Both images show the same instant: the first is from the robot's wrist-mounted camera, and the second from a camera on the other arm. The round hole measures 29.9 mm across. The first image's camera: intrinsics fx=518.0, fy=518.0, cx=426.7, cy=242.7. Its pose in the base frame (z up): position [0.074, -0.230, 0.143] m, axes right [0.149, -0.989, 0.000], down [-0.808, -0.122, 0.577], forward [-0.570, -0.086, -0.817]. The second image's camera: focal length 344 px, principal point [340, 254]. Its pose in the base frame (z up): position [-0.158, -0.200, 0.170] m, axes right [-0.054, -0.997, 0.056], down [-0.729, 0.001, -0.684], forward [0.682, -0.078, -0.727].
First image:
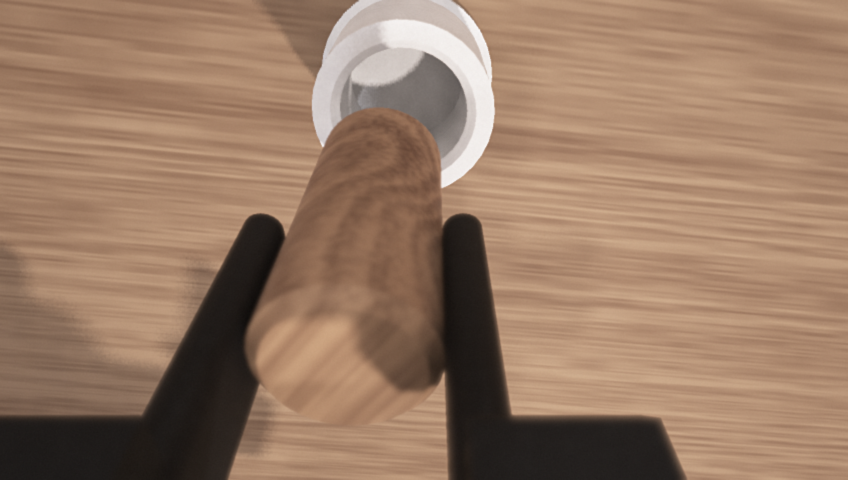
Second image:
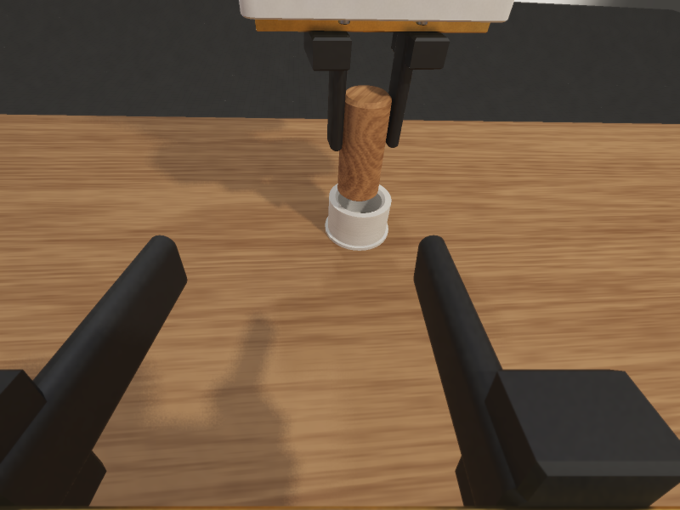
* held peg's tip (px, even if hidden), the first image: [382, 160]
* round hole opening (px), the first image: [403, 116]
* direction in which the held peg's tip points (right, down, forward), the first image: [0.01, -0.58, 0.82]
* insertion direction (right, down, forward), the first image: [0.00, -0.58, 0.82]
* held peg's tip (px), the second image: [357, 190]
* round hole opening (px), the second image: [360, 197]
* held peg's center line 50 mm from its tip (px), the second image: [365, 114]
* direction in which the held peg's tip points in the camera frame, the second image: [-0.04, 0.68, 0.73]
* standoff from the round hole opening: 10 mm
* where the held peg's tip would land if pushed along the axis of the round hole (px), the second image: [356, 203]
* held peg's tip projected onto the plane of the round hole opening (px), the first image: [385, 141]

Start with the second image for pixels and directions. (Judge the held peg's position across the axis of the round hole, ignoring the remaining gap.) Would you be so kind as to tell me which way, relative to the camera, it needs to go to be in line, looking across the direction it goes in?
Away from the camera

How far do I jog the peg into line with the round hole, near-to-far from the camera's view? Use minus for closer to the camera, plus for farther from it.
+7 mm
